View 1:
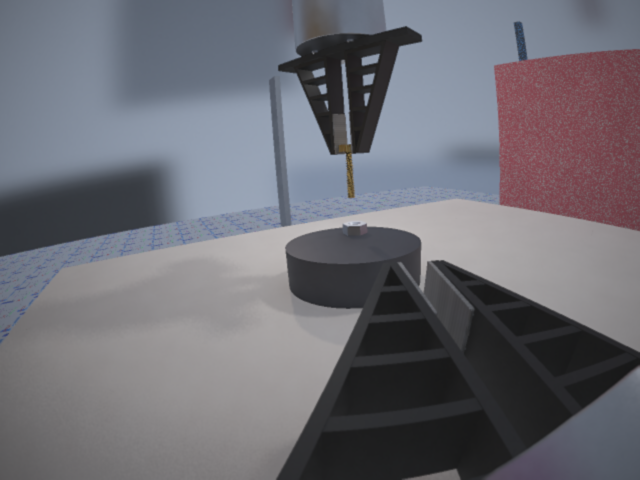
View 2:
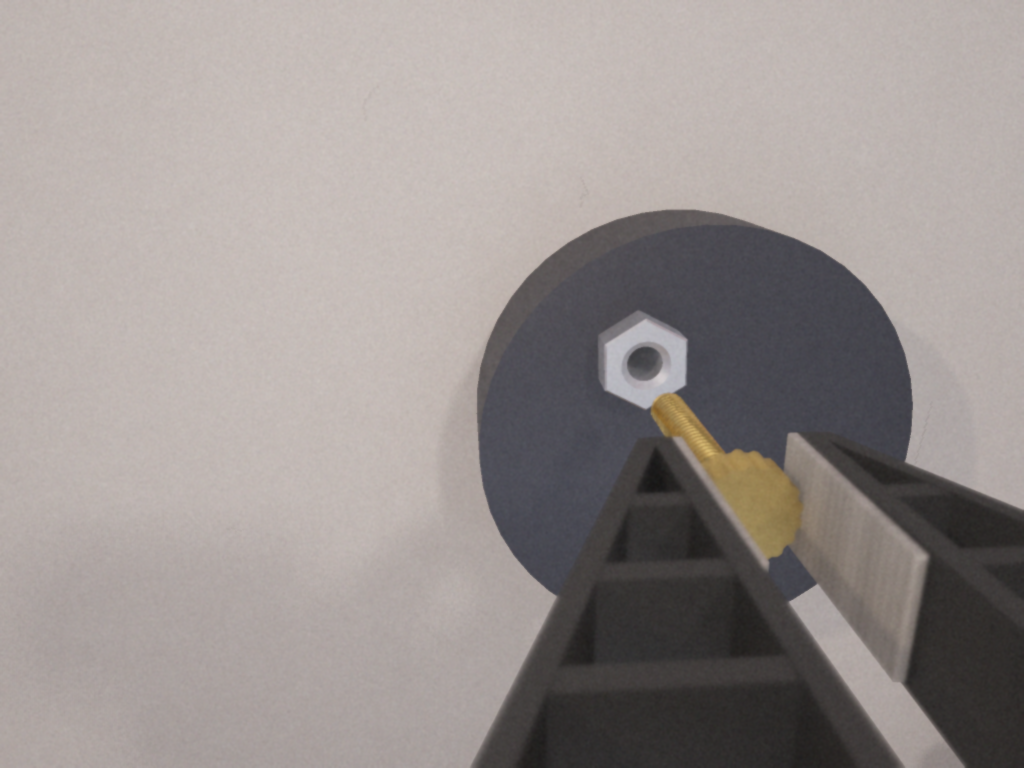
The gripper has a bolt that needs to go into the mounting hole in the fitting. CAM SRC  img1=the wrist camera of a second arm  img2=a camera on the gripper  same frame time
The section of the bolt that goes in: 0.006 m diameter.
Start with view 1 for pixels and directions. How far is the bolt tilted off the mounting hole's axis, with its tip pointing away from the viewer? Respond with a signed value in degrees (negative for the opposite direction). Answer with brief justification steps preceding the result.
If it were straight, the bolt would be seen about 82° from end-on
It's seen about 82° from end-on
Its tail end leans 82 - 82 = 0°
Final answer: 0
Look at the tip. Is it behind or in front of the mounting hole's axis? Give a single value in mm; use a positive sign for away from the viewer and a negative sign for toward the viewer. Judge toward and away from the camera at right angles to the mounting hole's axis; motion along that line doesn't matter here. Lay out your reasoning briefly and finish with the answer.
View 1: tip at (351, 197), mounting hole at (354, 223)
View 2: tip at (667, 407), mounting hole at (646, 366)
Let g be the gap along the axis, d the offset away from view 1's camera, and s the offset to the right in view 1
s ≈ -1.5 mm
In view 1 it looks 19.3 mm out along the axis: 0.98 g + 0.21 d = 19.3
In view 2 it looks 8.0 mm out along the axis: 0.37 g - 0.93 d - 0.01 s = 8.0
Solving: g = 19.8 mm, d = -0.7 mm
Final answer: -0.7
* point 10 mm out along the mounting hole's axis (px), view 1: (353, 210)
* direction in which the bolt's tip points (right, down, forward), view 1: [0.07, 0.97, 0.25]
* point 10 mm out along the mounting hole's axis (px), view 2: (658, 381)
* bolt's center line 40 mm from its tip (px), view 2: (747, 517)
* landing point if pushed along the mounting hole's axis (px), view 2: (641, 372)
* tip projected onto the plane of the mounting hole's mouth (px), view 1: (352, 223)
